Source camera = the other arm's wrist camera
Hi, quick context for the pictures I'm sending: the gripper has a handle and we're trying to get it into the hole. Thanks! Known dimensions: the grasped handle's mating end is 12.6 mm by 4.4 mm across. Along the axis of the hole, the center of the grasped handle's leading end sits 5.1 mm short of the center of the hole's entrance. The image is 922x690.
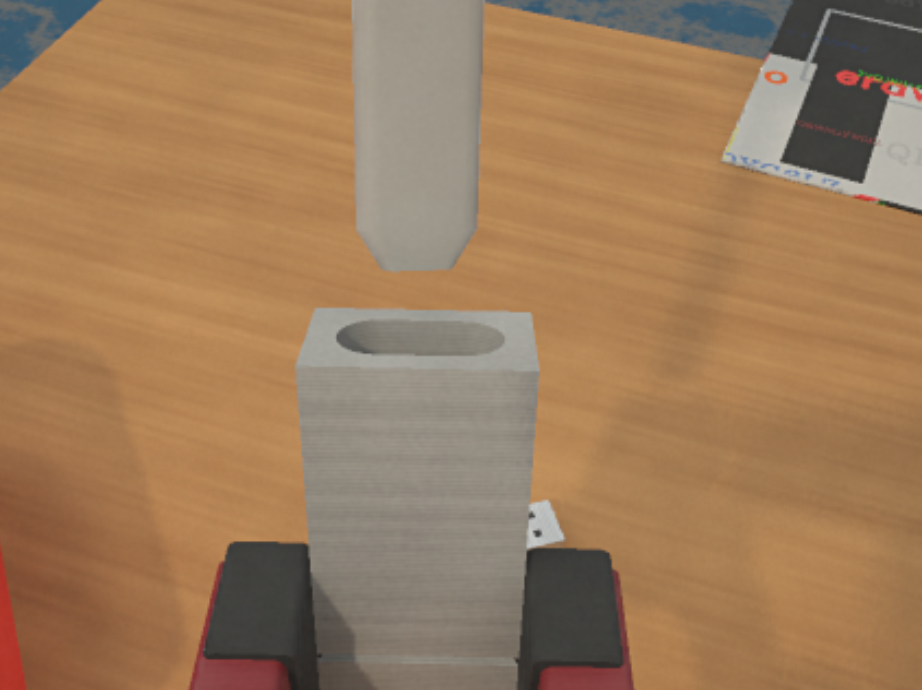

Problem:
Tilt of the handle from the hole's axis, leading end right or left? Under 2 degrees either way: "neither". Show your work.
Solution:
Leading end at x=417, y=268
10 mm back along its center line: x=417, y=166
If it were straight, that would be at x=416, y=169
The difference has a component of 0.9 px right
At about 10.12 px/mm, that's 0.9 / 10.12 = 0.1 mm
Its back end leans asin(0.1 / 10) = 1° that way, so its leading end points left
Final answer: neither
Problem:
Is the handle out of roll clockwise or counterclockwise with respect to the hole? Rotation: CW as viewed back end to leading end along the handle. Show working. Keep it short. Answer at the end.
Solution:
Across its leading end, its midline runs from x=381, y=269 to x=451, y=267
Matched to the hole, that would run from x=380, y=267 to x=453, y=269
So it's rolled about 16° counterclockwise
Final answer: Counterclockwise
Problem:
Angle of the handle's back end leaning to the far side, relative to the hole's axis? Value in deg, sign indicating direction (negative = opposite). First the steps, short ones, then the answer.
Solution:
If it were straight, the handle would be seen about 71° from end-on
It's seen about 80° from end-on
Its back end leans 80 - 71 = 9° to the far side, so its leading end points to the near side
Final answer: 9
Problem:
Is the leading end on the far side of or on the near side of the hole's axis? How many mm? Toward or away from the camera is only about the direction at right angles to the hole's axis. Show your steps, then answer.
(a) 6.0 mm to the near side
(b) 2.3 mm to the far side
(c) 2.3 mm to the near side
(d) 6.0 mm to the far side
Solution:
Leading end at x=417, y=268, hole at x=420, y=337
Gap along the axis ≈ 5.1 mm
Pushed straight in, it lands at x=417, y=315
Its miss has a component of 22.4 px to the far side
Scale that way ≈ 3.71 px/mm
Offset = 22.4 / 3.71 = 6.0 mm
Final answer: d
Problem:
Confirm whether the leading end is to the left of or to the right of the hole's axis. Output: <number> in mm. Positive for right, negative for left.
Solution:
-0.3
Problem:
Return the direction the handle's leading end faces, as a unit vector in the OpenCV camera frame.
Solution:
[-0.02, 0.91, 0.41]
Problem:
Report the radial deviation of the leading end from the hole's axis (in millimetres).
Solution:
6.0 mm
